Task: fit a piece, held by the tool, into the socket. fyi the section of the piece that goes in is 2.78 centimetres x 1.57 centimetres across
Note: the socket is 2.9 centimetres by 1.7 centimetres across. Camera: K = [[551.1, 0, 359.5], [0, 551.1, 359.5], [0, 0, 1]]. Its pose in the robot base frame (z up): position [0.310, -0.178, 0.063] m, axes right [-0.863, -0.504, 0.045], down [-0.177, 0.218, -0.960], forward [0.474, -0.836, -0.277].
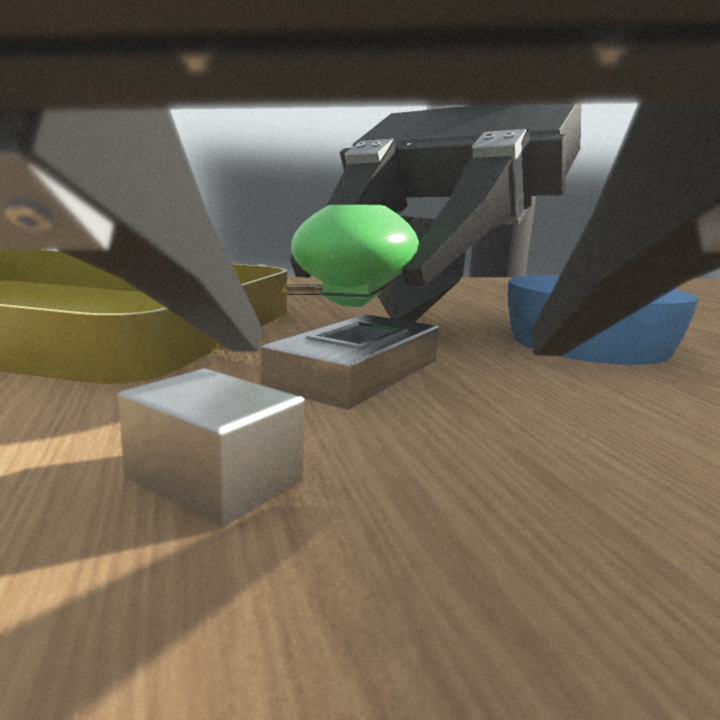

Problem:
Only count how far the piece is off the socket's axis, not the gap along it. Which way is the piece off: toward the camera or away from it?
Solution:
Toward the camera, 6.9 mm.
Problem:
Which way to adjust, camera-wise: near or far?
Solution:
Far.
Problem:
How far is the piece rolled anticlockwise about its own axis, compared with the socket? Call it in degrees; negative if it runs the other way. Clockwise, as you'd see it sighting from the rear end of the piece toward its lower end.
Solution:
15
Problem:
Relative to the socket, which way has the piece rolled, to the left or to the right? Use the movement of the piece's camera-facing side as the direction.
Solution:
right
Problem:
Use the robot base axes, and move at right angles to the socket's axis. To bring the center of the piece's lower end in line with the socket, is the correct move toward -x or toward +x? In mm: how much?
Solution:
+x, 2.2 mm
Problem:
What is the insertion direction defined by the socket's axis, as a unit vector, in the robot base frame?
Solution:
[0.00, 0.00, -1.00]
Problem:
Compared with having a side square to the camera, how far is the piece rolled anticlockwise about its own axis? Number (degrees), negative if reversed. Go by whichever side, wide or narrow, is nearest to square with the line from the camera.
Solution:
-15
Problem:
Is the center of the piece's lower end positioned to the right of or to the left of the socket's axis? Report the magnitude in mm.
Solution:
left, 1.5 mm
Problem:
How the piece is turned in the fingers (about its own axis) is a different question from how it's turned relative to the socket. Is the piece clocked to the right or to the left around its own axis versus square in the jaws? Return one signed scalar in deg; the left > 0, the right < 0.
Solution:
-15
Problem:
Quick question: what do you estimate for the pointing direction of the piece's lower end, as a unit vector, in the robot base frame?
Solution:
[-0.05, 0.00, -1.00]
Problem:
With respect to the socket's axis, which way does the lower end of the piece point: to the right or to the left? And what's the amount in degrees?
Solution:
right, 2 degrees
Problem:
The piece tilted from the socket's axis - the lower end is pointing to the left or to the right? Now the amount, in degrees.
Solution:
right, 2 degrees
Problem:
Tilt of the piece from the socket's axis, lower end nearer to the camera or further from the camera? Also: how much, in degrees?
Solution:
nearer, 2 degrees
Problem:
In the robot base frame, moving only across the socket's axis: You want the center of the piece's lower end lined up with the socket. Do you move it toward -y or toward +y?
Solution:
-y
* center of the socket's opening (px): [359, 332]
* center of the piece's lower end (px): [356, 304]
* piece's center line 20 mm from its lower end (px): [356, 246]
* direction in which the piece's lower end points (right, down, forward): [-0.01, 0.97, 0.25]
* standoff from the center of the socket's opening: 11.7 mm
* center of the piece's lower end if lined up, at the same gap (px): [360, 301]
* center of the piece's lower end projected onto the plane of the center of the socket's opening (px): [354, 336]
